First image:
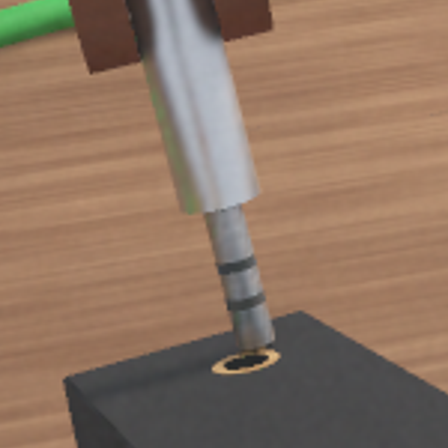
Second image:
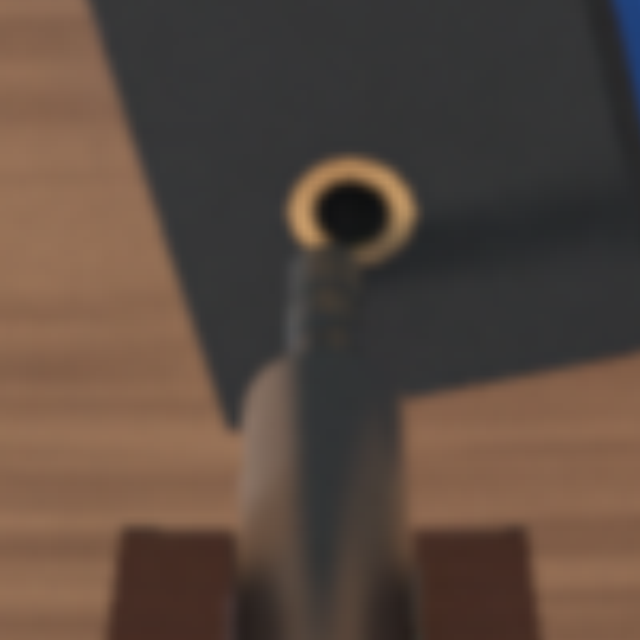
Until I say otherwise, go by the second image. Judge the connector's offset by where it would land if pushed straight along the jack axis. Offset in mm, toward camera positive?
-3.2 mm
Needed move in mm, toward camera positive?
3.2 mm
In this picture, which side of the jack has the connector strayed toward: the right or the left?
It has strayed toward the left.
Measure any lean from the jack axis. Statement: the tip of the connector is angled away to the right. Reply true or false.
false
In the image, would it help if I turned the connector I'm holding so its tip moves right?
Yes
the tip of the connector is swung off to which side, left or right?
left
